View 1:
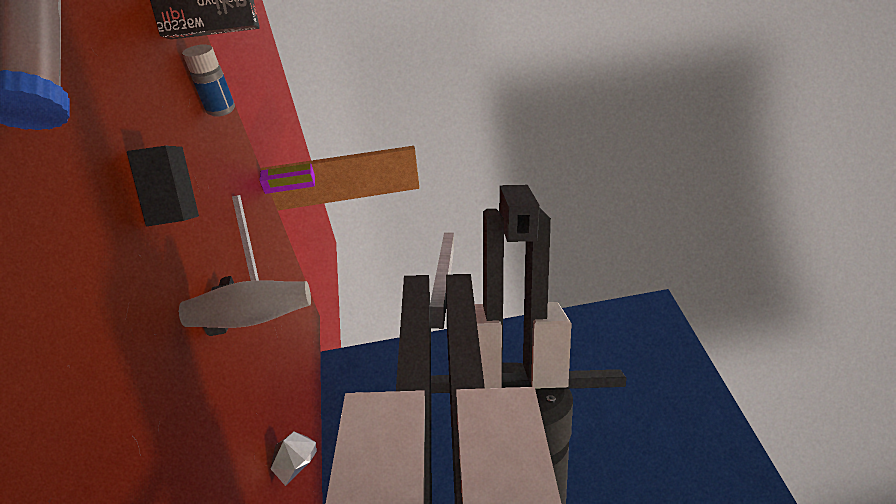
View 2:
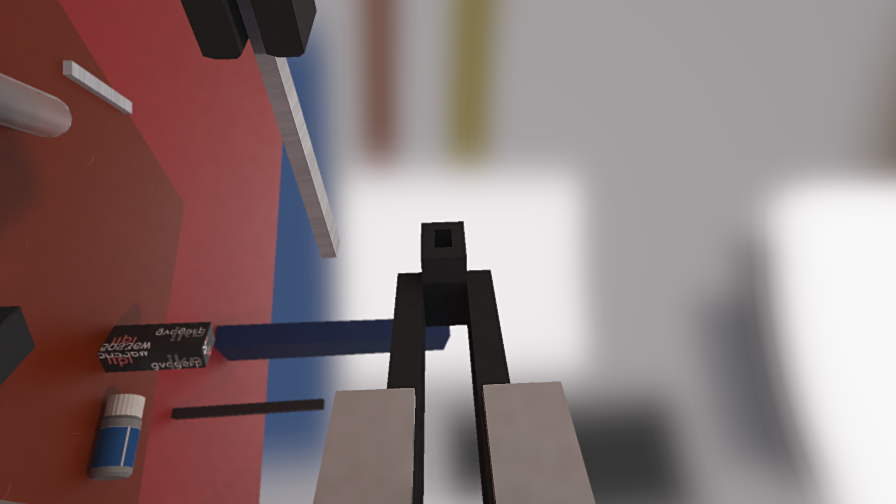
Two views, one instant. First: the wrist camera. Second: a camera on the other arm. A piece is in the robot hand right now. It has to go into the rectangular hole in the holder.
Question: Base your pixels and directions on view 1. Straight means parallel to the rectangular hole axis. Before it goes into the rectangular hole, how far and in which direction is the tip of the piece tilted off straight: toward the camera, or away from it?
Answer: 5° away from the camera
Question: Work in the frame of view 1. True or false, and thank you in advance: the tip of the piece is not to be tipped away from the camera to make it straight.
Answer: True
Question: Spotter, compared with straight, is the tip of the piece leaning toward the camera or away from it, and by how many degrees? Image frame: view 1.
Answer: Away from the camera, 5°
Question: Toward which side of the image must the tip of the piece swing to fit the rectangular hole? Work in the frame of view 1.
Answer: Left
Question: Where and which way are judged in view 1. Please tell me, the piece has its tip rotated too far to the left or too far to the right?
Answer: Too far to the right.
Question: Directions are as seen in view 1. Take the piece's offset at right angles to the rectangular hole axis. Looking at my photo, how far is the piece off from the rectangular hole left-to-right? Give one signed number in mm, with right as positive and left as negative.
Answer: -33.1 mm
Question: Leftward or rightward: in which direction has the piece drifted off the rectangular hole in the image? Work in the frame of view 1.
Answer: Leftward
